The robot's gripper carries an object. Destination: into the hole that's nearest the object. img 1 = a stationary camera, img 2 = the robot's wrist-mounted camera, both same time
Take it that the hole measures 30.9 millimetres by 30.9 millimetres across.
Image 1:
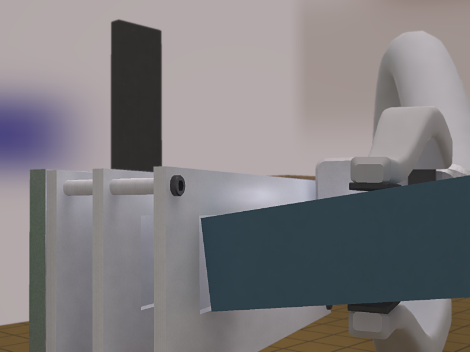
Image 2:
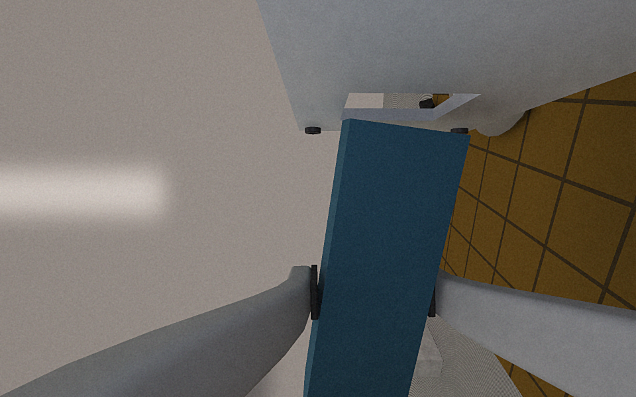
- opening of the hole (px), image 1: (221, 260)
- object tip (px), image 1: (233, 260)
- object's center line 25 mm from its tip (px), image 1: (298, 253)
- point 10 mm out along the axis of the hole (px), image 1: (248, 261)
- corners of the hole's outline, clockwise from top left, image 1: (199, 215), (239, 213), (240, 300), (199, 314)
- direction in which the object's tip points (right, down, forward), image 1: [-0.81, 0.16, 0.57]
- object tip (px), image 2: (396, 126)
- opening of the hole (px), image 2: (398, 109)
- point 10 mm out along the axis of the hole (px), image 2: (397, 144)
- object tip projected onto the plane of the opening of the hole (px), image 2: (397, 109)
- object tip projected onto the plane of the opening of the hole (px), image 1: (220, 260)

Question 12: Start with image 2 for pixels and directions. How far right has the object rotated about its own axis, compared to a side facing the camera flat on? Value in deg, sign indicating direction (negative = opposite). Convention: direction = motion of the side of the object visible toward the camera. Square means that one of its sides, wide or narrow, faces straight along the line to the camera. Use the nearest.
13

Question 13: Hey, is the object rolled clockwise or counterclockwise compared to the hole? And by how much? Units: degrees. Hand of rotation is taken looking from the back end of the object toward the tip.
0 degrees

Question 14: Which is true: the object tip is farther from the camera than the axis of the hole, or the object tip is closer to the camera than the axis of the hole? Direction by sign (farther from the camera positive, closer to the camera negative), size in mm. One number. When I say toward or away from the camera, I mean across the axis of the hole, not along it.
0.4

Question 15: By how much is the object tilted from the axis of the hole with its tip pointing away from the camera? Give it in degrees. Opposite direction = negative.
-9

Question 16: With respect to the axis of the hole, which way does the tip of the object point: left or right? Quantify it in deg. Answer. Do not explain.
10 degrees right

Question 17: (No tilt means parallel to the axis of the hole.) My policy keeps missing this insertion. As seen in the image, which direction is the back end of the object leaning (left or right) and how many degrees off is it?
Left, 10 degrees

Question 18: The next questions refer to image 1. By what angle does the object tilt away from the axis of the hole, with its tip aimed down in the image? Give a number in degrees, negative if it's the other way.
6

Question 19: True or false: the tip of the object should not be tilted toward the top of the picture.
False
